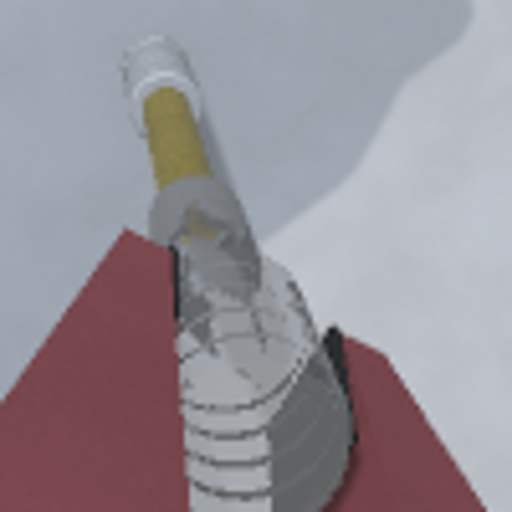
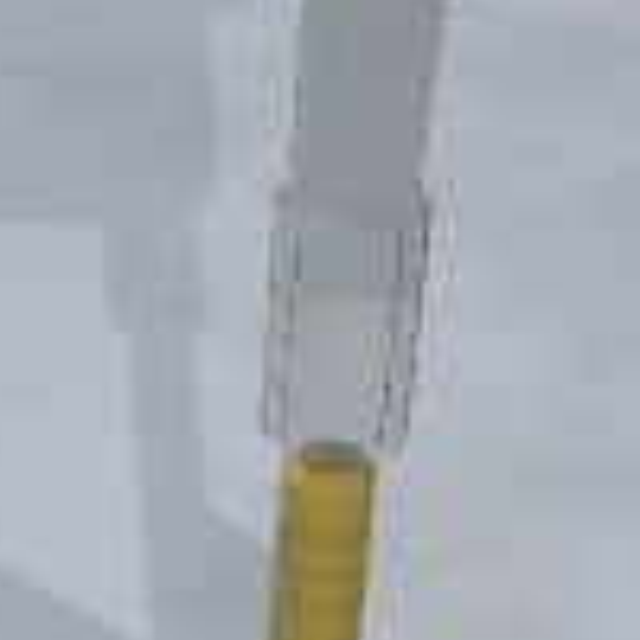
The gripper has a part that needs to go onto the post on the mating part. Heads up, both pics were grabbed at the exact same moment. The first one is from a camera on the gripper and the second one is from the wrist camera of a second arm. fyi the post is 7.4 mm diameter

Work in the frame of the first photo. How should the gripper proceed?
It's lined up and straight, so slide it straight on.
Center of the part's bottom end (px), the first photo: [196, 223]
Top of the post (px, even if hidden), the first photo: [194, 217]
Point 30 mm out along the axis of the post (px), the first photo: [213, 292]
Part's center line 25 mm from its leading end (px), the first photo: [212, 284]
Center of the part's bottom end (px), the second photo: [332, 427]
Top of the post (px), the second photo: [330, 457]
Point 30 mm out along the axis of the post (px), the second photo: [362, 106]
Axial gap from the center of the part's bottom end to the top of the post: 0.27 cm
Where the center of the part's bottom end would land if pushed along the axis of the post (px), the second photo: [330, 456]
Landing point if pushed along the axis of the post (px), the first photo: [194, 217]
